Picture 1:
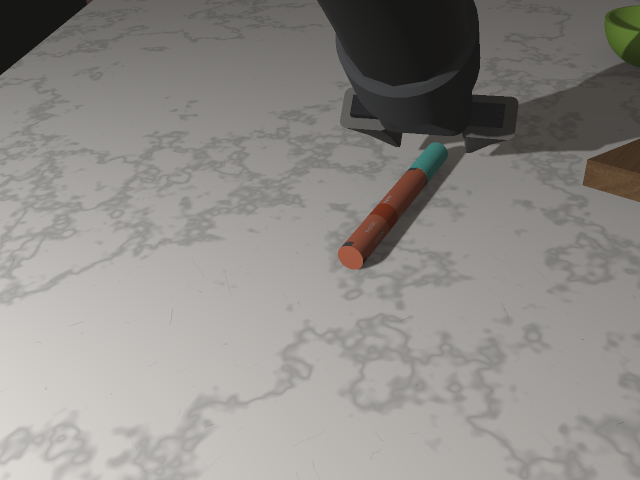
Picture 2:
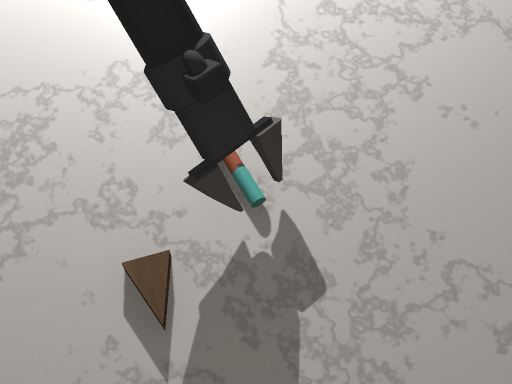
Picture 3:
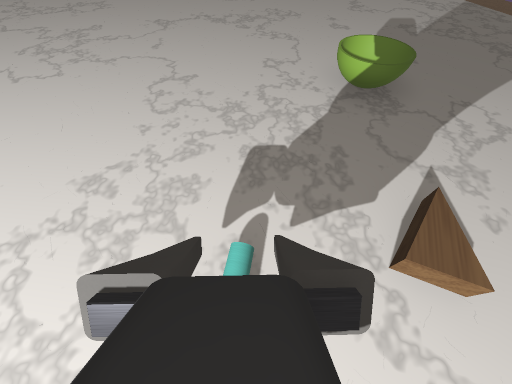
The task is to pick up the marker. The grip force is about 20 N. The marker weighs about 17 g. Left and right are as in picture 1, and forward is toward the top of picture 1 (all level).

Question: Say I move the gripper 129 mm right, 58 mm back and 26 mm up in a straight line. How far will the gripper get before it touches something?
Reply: All the way
